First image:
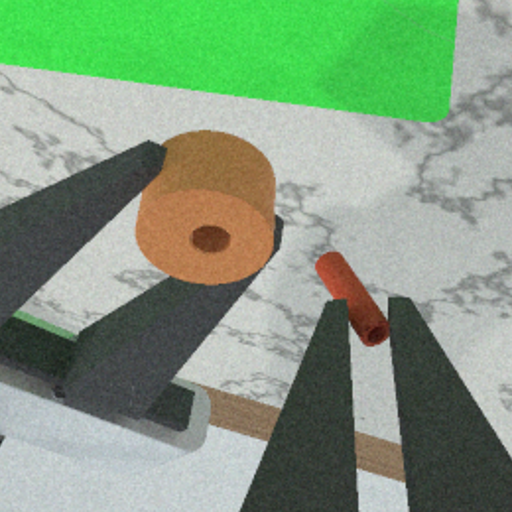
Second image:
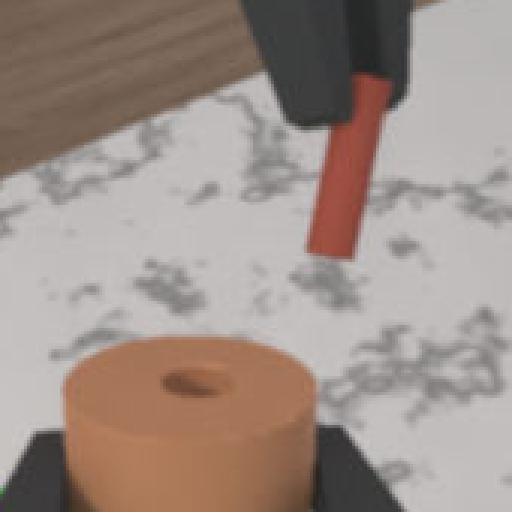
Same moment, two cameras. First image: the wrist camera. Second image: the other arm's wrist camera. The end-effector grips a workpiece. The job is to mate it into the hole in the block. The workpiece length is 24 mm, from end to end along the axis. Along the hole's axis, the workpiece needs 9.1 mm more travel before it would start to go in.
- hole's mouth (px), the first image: (211, 240)
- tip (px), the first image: (329, 263)
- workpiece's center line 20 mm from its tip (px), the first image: (369, 322)
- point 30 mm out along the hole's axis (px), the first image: (200, 347)
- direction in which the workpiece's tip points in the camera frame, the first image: [-0.40, -0.62, 0.67]
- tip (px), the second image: (329, 256)
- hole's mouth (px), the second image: (198, 379)
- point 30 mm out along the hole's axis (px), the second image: (198, 138)
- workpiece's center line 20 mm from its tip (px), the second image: (360, 108)
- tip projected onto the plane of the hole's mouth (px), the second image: (326, 319)
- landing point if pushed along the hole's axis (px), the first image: (328, 233)

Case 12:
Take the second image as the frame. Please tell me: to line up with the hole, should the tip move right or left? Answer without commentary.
left

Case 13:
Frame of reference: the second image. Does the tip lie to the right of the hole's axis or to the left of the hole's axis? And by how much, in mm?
right, 16.5 mm

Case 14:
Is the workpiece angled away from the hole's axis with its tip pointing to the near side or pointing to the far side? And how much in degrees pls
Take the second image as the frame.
near side, 21.5°

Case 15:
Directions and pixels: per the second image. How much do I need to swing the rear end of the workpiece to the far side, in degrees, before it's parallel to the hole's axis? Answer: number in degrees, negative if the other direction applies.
-21.5

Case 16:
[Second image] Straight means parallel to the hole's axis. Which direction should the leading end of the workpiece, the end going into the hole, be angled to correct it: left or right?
right

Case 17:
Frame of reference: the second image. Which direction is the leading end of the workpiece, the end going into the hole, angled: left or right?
left

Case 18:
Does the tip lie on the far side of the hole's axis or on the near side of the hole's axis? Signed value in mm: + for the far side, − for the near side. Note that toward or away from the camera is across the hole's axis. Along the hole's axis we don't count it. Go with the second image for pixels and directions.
+21.2

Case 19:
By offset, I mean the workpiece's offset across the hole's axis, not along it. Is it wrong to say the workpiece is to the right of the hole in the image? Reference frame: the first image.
No

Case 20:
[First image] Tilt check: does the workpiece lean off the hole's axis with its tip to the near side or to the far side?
far side
